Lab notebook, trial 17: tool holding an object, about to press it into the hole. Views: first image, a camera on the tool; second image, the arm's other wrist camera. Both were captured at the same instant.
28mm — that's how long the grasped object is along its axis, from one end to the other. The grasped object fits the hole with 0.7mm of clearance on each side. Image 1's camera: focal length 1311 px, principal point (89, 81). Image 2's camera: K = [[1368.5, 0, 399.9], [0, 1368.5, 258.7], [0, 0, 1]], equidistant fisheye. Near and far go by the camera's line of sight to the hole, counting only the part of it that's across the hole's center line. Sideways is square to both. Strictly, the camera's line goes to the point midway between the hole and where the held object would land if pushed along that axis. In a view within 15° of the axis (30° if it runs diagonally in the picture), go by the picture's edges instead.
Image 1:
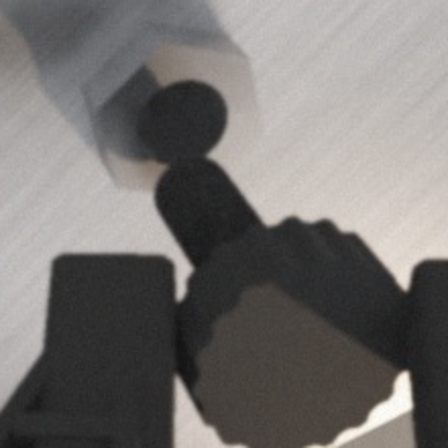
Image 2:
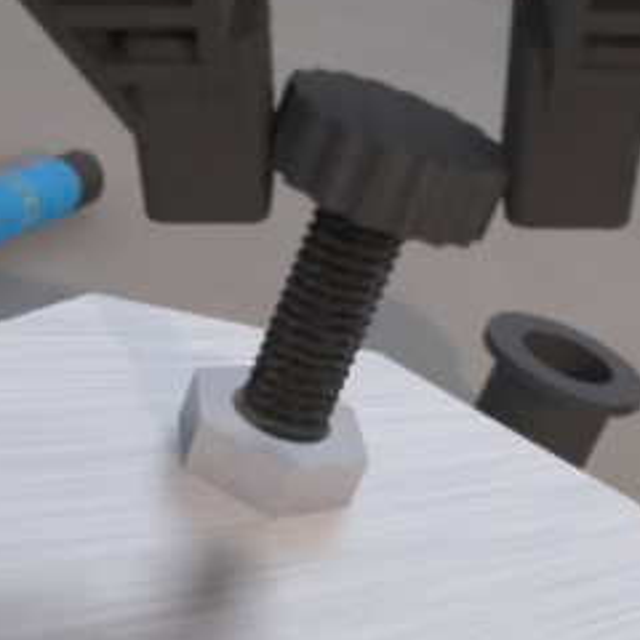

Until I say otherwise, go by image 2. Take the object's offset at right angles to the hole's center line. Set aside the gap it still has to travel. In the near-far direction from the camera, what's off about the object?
It's too near the camera.
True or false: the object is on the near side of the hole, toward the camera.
True
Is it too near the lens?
Yes
